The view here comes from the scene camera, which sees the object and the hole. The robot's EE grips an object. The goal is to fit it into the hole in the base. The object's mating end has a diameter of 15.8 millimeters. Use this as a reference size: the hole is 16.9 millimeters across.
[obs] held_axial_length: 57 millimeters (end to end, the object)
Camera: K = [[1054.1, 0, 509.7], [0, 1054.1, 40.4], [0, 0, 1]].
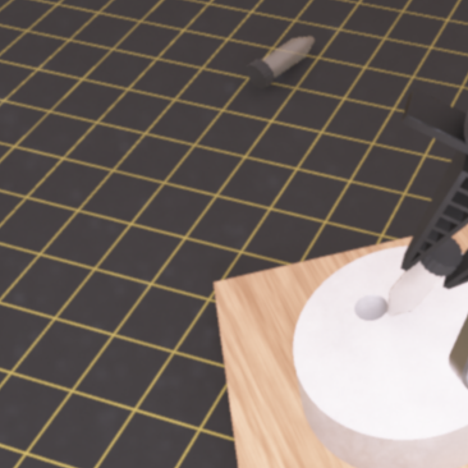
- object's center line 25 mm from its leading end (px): x=413, y=285
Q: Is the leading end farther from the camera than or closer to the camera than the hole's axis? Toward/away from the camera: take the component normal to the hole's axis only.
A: closer
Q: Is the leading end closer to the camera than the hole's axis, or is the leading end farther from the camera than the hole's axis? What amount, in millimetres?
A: 6 mm closer
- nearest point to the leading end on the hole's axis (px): x=370, y=306
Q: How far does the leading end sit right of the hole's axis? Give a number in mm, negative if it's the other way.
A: 9
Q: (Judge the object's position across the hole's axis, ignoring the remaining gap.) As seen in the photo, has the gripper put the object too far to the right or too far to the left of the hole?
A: It has put it too far to the right.
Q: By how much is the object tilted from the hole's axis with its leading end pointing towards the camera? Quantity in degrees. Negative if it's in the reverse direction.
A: -7.7
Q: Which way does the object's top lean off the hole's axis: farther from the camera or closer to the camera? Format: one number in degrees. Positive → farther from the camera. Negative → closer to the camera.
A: -7.7
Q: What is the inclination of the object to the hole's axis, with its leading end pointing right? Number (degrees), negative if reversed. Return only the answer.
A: -29.0
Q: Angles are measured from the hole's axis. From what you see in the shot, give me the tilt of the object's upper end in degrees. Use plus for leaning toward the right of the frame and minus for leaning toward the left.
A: 29.0°
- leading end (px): x=390, y=313
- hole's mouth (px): x=371, y=307
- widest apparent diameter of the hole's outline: 34 px
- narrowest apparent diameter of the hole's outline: 26 px
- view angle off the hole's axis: 39.5°
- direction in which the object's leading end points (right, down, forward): [-0.51, 0.67, 0.54]
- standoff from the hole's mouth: 1 mm
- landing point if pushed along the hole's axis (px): x=390, y=314
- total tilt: 29.9°
